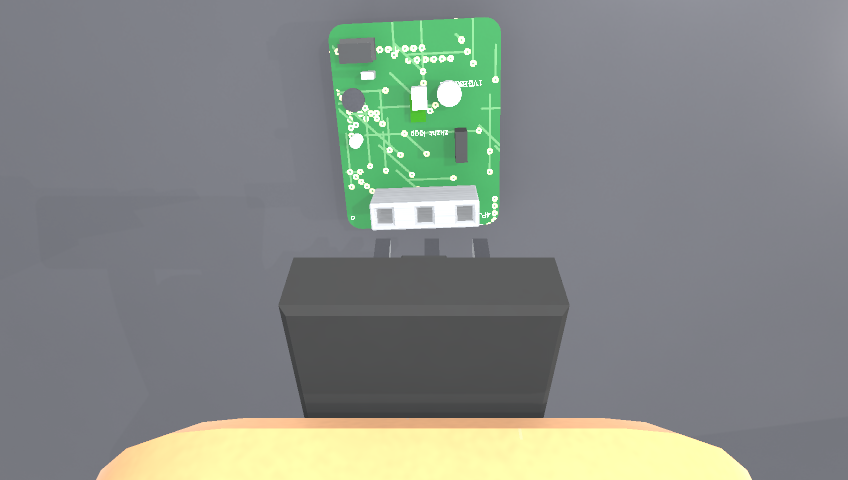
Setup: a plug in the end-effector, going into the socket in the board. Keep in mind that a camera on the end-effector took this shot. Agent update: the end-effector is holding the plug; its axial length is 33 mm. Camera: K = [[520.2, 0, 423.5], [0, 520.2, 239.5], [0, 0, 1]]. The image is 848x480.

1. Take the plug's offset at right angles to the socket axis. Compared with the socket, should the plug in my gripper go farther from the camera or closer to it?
It should go farther from the camera.
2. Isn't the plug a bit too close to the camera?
Yes
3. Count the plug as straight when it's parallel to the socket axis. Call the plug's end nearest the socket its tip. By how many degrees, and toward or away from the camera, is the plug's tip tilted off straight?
14 degrees, toward the camera.
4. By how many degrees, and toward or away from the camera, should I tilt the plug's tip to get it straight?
14 degrees, away from the camera.
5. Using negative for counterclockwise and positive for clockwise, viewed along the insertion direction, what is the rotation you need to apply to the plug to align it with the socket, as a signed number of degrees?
-3°
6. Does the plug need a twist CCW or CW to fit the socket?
It needs a 3° twist CCW.
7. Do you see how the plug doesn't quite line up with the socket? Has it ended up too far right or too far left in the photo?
It's ended up too far right.
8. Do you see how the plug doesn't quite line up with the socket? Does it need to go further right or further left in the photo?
It needs to go further left.
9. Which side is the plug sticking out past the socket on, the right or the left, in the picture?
right
